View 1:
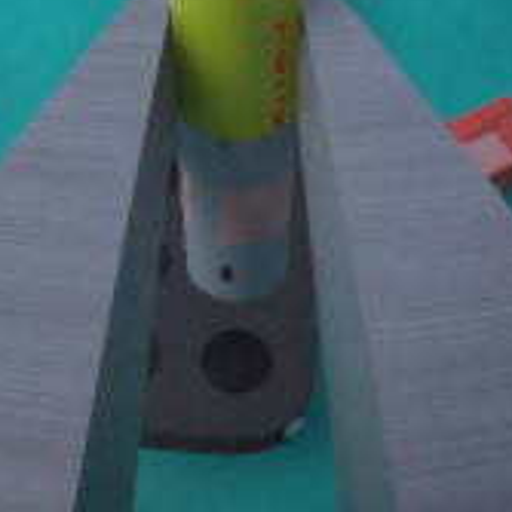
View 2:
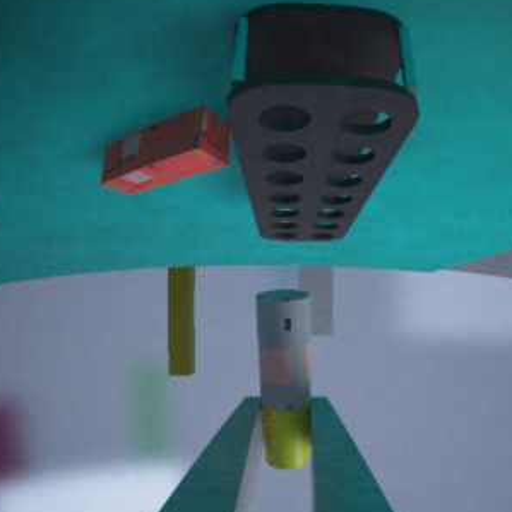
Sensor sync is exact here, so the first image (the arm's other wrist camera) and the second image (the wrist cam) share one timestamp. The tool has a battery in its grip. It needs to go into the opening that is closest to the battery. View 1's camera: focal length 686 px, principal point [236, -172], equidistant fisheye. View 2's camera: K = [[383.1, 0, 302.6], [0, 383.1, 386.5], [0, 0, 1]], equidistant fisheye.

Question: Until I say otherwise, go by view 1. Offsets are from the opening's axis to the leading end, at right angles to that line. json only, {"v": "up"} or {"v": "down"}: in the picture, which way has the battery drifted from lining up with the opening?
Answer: {"v": "up"}
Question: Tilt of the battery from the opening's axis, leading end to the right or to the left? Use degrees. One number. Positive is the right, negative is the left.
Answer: 0.3
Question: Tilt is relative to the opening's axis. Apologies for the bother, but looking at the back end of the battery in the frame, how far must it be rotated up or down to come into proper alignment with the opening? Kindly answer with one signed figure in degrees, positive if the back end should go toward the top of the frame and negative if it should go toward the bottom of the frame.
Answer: -17.6°
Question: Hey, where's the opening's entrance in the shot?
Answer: [237, 361]
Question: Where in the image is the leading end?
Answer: [237, 264]
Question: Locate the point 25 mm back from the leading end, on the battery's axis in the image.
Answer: [236, 169]
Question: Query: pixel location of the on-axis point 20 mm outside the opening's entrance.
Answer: [237, 342]
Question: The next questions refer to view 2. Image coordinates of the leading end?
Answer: [283, 294]
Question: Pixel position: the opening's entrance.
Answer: [284, 119]
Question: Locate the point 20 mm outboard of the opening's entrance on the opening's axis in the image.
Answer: [283, 167]
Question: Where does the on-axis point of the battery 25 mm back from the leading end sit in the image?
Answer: [284, 363]
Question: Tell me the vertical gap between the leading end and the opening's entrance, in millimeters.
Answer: 64.4
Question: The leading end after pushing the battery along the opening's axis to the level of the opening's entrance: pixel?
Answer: [284, 123]
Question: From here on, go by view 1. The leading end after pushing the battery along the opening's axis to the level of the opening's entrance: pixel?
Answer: [237, 350]
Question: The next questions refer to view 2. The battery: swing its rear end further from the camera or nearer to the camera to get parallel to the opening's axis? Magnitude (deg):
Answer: 17.5° nearer
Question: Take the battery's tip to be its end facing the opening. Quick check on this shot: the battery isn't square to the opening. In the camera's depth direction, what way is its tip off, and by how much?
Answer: Toward the camera, 17.5°
